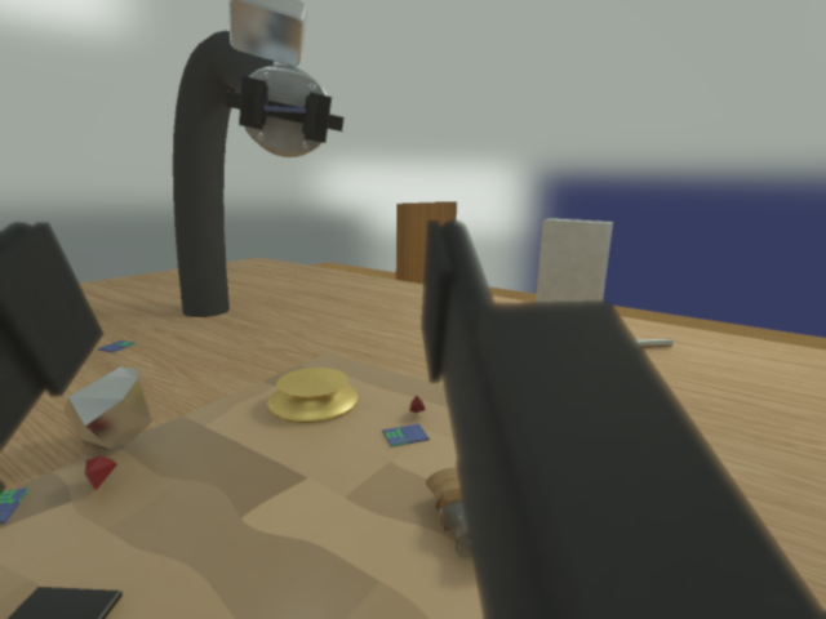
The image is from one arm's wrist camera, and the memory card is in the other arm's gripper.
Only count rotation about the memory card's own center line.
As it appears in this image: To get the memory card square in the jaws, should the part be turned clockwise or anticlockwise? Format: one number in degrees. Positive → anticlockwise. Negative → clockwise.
-9
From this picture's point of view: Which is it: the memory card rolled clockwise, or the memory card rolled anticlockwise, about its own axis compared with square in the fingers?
Anticlockwise
